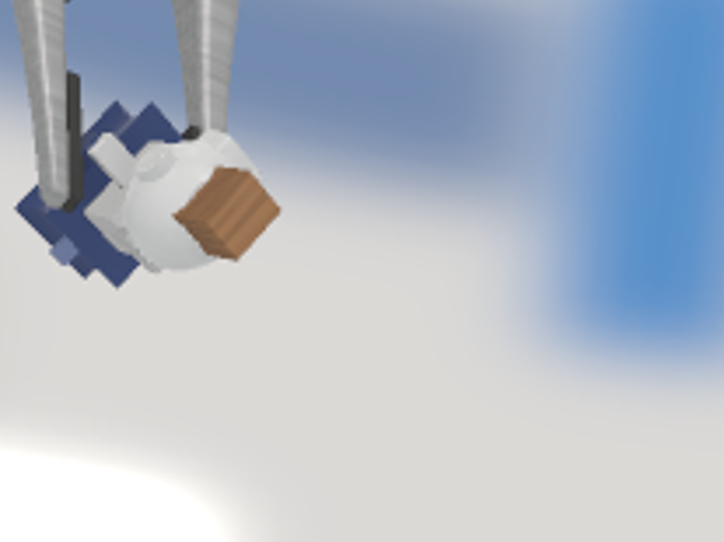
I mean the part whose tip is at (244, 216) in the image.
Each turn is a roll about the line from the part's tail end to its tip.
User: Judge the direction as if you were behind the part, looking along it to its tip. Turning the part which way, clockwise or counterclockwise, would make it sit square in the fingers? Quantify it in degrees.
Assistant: 27° clockwise
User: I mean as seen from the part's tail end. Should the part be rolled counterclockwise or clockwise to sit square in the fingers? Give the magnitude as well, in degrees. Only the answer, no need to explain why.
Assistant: 27° clockwise
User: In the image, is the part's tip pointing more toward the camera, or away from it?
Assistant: Toward
